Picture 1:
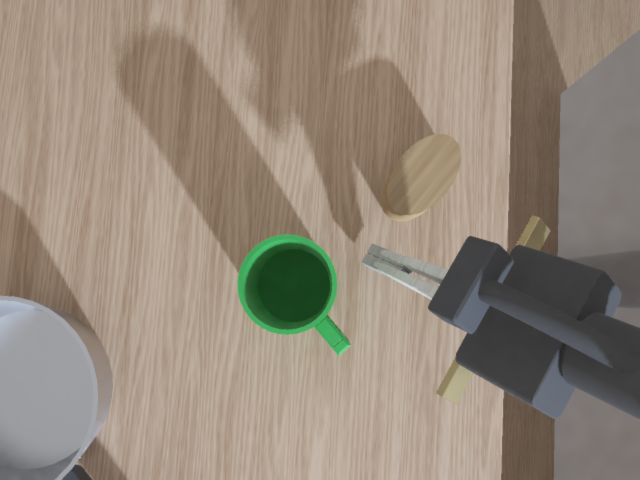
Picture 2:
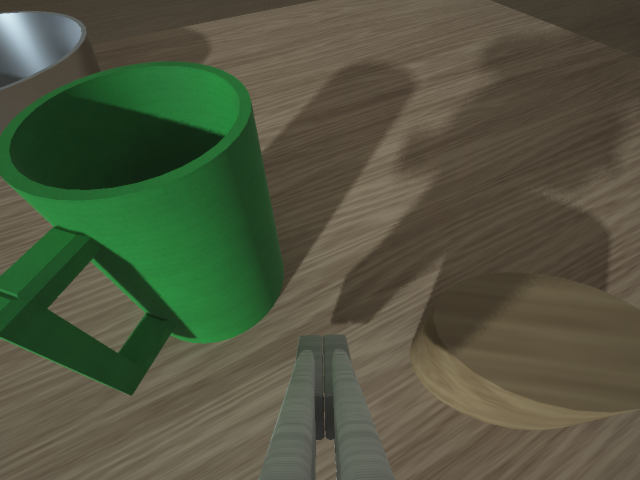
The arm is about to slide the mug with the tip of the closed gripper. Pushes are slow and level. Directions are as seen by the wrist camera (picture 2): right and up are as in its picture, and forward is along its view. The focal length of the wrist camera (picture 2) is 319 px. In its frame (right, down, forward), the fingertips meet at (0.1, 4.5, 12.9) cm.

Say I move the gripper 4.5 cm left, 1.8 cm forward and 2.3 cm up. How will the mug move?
It slides along with almost no turn.
